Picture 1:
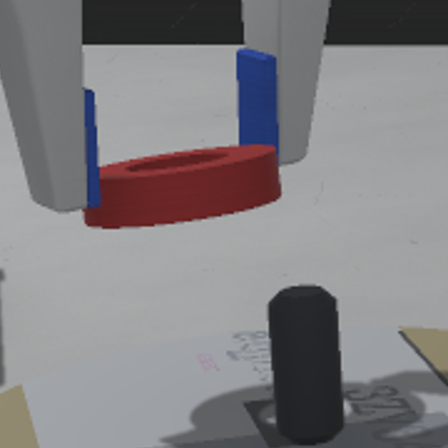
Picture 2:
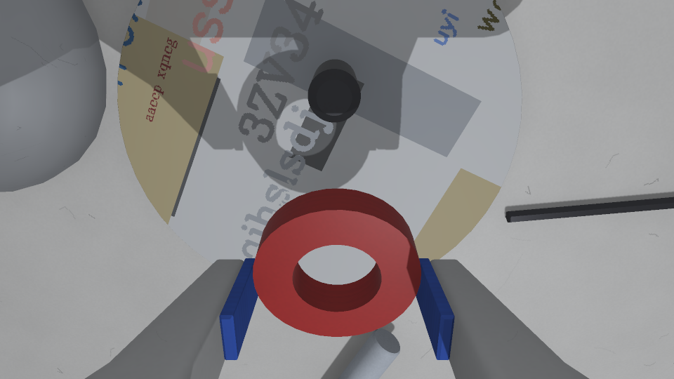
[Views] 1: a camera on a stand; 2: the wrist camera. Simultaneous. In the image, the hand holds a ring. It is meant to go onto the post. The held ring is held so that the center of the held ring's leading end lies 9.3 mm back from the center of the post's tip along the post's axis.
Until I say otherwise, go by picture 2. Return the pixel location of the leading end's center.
(337,254)
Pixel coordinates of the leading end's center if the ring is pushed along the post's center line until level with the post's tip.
(337,233)
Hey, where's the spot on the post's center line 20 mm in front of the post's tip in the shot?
(333,120)
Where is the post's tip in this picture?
(334,98)
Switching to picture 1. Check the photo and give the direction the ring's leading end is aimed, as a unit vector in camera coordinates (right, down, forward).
[0.14, 0.95, 0.29]
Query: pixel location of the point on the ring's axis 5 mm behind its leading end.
(179,181)
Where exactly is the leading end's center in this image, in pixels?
(183,209)
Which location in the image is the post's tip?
(301,290)
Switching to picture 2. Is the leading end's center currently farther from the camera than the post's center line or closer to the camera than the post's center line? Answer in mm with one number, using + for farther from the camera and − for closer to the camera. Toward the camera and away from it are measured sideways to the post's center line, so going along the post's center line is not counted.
33
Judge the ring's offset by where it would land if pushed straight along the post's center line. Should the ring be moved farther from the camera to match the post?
No
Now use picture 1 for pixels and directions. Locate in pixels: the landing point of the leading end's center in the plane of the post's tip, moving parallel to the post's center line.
(187,261)
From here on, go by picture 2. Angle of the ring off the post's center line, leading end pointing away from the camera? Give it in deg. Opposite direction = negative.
-6
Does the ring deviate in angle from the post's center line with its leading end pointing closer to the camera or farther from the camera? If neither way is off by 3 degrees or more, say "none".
closer
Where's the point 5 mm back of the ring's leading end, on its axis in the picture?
(337,269)
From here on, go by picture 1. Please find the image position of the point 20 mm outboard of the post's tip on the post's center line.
(292,170)
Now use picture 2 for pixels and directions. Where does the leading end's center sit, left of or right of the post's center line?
right
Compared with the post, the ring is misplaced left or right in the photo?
Right
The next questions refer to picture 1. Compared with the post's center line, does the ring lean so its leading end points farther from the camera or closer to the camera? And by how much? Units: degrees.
closer, 5 degrees
